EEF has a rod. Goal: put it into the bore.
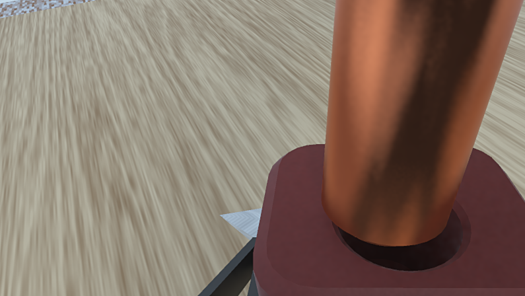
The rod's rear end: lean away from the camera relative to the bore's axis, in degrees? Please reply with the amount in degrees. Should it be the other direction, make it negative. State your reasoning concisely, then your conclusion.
Tip at [380, 215]
20 mm back along its center line: [416, 37]
If it were straight, that would be at [406, 43]
The difference has a component of 8.0 px away from the camera
At about 3.56 px/mm, that's 8.0 / 3.56 = 2.2 mm
Its rear end leans asin(2.2 / 20) = 6° that way, so its tip points toward the camera
=> 6

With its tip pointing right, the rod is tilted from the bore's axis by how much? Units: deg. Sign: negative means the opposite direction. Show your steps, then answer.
Tip at [380, 215]
20 mm back along its center line: [416, 37]
If it were straight, that would be at [406, 43]
The difference has a component of 8.7 px right
At about 11.99 px/mm, that's 8.7 / 11.99 = 0.7 mm
Its rear end leans asin(0.7 / 20) = 2° that way, so its tip points left
=> -2

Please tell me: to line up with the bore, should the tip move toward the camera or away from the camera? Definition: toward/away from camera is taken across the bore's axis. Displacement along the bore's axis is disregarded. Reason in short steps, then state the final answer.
Tip at [380, 215], bore at [399, 216]
Gap along the axis ≈ 0.7 mm
Pushed straight in, it lands at [380, 219]
Its miss has a component of 6.9 px toward the camera
Scale that way ≈ 5.67 px/mm
Offset = 6.9 / 5.67 = 1.2 mm
=> away
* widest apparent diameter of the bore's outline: 129 px
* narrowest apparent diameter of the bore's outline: 86 px
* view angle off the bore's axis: 47 degrees
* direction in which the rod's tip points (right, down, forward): [-0.05, 0.83, 0.55]
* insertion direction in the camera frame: [0.02, 0.77, 0.63]
